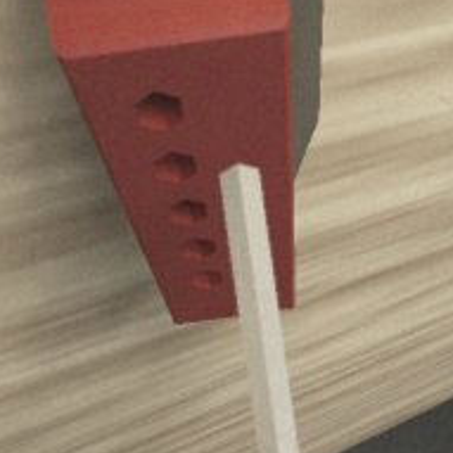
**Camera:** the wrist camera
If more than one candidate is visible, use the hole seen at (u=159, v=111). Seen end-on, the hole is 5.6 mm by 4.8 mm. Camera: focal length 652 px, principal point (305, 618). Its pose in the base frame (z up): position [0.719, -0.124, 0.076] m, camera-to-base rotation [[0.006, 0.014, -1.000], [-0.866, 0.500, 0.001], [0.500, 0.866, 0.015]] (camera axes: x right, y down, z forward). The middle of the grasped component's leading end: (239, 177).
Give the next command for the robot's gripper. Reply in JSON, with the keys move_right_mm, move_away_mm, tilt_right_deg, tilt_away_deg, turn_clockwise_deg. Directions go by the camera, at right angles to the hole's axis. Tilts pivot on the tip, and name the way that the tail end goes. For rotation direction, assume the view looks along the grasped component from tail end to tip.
{"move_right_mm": -7.4, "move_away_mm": 0.3, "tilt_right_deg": 0, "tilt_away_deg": 2, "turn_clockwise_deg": 0}
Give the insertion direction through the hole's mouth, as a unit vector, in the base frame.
[0.00, -0.37, -0.93]
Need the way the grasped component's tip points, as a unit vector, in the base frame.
[-0.04, -0.37, -0.93]
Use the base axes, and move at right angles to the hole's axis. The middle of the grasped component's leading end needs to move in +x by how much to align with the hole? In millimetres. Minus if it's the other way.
+0.1
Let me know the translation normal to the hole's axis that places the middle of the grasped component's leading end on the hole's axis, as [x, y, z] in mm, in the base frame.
[0.1, 6.8, -2.8]
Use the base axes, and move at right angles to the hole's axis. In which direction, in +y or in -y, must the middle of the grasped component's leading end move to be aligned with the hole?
+y
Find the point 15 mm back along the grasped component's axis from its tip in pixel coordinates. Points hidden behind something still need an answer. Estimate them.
(259, 316)
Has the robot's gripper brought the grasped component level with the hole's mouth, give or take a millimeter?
No
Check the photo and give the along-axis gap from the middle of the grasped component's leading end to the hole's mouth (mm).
7.9
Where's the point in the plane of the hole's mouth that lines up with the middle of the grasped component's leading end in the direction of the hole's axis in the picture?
(229, 103)
